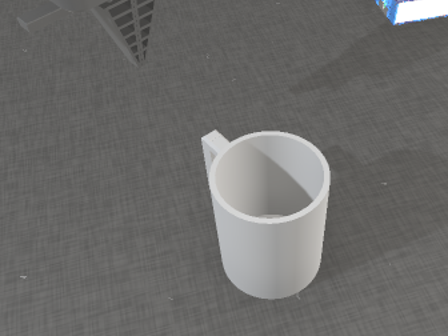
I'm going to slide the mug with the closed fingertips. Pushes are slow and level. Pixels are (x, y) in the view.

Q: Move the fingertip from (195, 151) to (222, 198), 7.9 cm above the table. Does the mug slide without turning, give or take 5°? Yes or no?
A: No
